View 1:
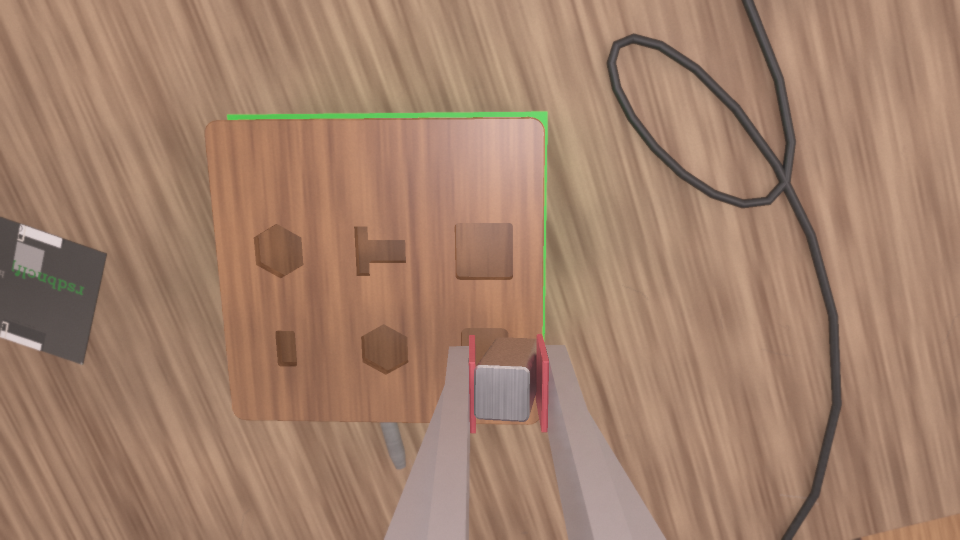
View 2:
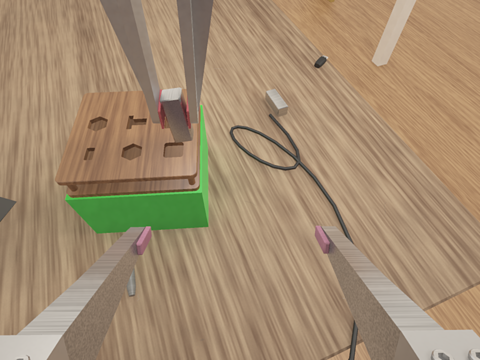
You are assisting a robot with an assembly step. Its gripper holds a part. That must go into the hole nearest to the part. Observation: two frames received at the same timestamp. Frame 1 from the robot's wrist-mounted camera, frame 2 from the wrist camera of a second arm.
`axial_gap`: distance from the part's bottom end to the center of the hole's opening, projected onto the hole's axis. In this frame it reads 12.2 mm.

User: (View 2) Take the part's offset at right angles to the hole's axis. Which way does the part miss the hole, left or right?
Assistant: right
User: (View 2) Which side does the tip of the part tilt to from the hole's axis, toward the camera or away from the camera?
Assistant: Toward
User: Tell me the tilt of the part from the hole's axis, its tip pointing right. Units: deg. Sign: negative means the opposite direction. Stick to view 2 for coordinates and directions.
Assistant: 4.3
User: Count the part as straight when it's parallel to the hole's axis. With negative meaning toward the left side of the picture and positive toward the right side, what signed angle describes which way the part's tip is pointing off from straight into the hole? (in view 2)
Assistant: +4.3°
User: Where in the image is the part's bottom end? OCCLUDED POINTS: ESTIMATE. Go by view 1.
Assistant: (517, 360)
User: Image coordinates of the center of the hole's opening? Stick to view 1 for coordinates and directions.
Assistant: (484, 350)
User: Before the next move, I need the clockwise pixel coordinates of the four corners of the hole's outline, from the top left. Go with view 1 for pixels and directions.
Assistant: (460, 327), (508, 328), (508, 373), (461, 372)
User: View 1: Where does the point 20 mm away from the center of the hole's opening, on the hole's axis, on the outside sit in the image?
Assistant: (481, 375)
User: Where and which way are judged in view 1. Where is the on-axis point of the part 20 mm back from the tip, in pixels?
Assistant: (508, 378)
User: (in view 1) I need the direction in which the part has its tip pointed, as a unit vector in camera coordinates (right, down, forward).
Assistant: [0.16, -0.10, 0.98]
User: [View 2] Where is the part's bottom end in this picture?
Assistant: (184, 136)
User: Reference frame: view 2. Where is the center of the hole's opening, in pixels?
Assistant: (173, 149)
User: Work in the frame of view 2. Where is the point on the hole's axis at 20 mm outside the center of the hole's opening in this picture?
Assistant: (168, 130)
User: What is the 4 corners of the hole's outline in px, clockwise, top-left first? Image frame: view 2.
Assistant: (164, 142), (183, 141), (183, 156), (163, 157)
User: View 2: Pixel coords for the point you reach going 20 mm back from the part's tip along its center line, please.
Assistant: (176, 113)
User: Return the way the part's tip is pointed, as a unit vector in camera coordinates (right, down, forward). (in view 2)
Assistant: [0.11, 0.66, 0.75]
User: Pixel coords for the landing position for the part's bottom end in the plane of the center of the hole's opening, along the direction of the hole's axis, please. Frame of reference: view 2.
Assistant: (187, 147)
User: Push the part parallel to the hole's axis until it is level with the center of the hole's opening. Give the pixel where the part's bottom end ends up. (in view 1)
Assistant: (517, 345)
